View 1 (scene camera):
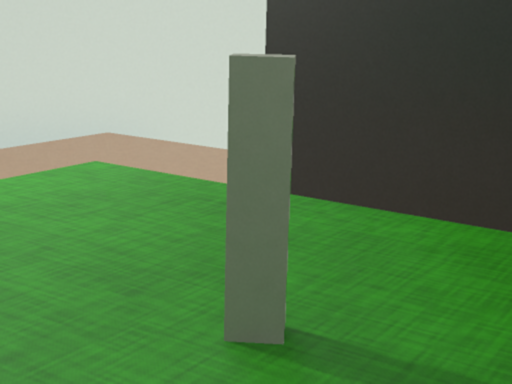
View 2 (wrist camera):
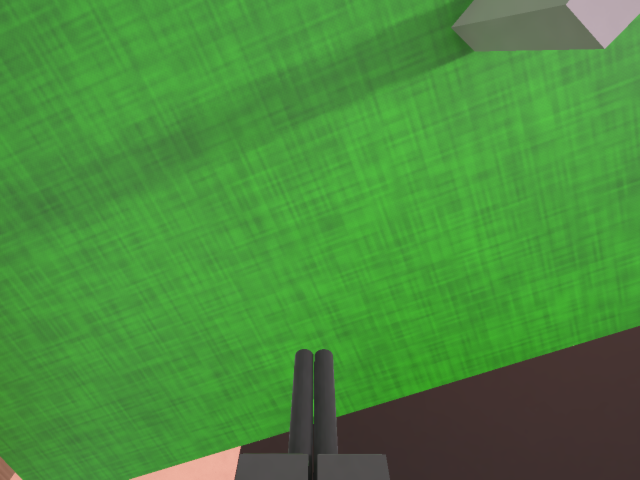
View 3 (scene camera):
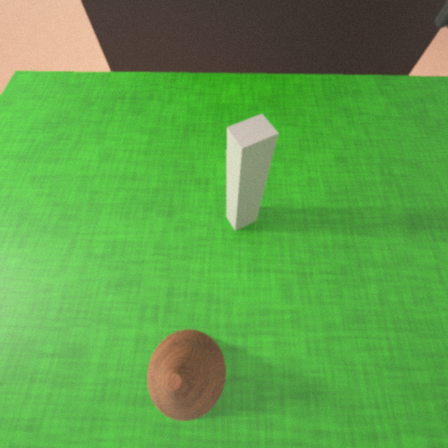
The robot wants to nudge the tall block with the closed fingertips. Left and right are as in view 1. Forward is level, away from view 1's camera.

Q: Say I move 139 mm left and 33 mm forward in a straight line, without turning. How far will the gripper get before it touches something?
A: All the way
